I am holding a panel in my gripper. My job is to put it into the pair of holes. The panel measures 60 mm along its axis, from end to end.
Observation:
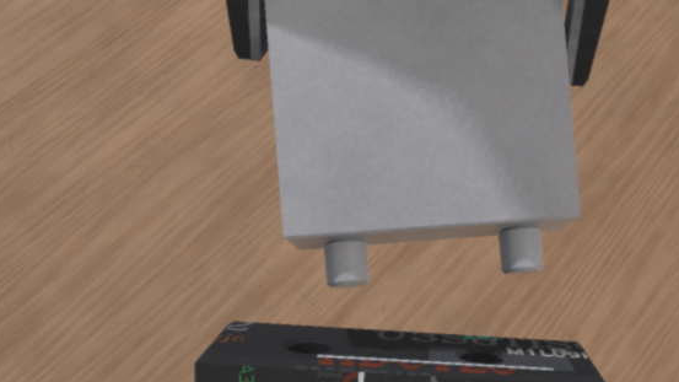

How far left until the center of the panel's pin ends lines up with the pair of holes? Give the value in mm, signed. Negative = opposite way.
6.0
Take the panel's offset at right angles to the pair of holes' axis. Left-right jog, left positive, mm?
6.0 mm
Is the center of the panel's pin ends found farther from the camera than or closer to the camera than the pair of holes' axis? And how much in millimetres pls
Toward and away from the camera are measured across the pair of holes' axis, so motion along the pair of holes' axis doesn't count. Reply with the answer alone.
farther, 0.4 mm
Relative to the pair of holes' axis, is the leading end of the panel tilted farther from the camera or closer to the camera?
closer
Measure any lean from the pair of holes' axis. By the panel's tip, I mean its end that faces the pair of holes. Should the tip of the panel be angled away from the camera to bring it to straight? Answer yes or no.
yes
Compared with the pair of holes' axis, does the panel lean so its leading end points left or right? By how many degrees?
right, 8 deg
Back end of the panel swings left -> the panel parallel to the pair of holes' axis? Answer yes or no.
no
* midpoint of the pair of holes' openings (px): (396,350)
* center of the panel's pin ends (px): (436,279)
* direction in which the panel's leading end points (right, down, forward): [0.08, 1.00, -0.02]
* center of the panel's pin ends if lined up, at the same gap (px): (400,277)
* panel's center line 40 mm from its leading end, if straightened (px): (453,26)
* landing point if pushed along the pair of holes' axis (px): (431,351)
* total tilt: 20 deg
